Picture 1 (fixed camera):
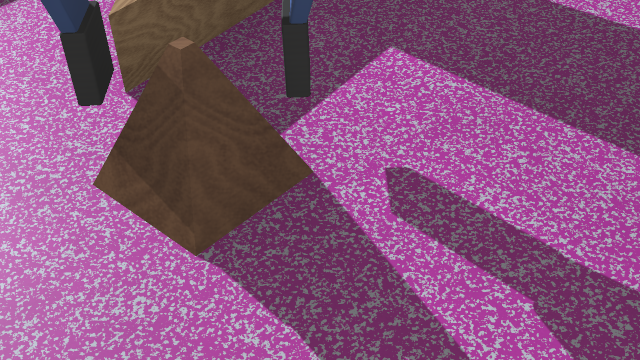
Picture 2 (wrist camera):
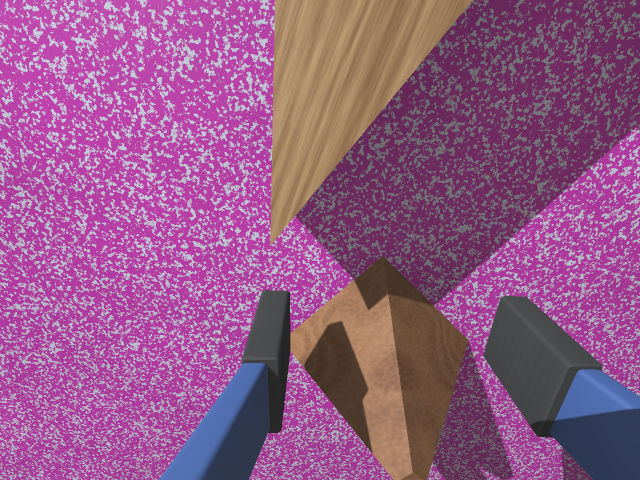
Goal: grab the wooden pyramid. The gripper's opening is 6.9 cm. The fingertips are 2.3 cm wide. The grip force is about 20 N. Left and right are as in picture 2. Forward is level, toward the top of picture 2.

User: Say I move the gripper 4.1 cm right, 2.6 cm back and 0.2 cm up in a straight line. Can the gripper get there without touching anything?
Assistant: No.
